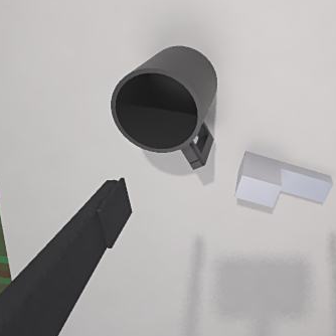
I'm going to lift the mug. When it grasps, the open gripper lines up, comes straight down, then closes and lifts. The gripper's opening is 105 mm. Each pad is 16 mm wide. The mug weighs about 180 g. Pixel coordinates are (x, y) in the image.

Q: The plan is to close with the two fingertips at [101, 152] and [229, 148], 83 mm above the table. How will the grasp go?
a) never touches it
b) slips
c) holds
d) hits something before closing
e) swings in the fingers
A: b
